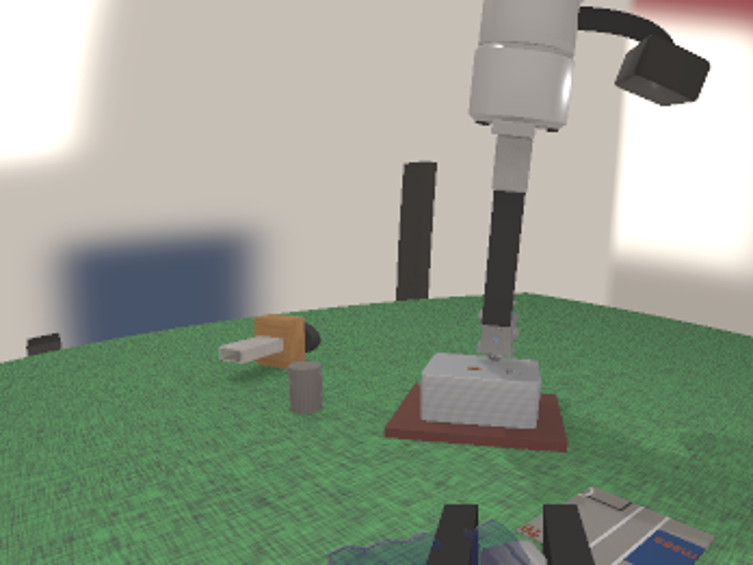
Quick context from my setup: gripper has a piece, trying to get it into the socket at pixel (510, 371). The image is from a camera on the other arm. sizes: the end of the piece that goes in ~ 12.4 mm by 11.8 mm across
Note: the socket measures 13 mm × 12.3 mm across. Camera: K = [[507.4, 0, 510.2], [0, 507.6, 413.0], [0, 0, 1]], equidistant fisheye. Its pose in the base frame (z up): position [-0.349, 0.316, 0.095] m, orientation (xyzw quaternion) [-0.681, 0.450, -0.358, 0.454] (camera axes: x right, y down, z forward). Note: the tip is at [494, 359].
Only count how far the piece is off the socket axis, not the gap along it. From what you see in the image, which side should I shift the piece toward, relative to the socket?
The right
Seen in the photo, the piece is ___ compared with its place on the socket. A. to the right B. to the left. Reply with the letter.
B
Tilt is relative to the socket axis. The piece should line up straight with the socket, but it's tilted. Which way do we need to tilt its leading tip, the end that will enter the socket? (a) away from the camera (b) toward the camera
b
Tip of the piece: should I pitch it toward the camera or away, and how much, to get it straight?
Toward, 12°
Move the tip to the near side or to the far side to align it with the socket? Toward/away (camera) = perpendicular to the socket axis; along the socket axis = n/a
Near side
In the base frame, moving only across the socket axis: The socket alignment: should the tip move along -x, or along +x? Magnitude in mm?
Can't tell exactly from this view: somewhere between 22.0 mm -x and 8.0 mm -x. I'd look again from closer, or from another side.
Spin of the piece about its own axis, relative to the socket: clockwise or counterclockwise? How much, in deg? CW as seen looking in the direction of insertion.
Hard to tell from this view: probably between 34° clockwise and 16° counterclockwise. A closer look or another angle would help.
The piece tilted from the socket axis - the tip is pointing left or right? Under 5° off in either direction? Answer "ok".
ok
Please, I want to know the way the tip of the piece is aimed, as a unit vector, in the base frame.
[0.19, 0.10, -0.98]
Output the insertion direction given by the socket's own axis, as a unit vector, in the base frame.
[0.00, 0.00, -1.00]
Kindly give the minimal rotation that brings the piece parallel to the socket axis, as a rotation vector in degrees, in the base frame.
[-5, 11, 0]
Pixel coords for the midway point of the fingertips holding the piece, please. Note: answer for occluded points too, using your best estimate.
[497, 316]
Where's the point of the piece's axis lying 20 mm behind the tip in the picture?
[497, 329]
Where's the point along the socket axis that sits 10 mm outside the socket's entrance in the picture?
[512, 354]
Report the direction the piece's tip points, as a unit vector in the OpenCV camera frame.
[-0.10, 0.85, 0.52]
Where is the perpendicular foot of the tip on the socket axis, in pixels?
[510, 370]
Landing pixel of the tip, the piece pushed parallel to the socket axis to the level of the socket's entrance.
[494, 360]
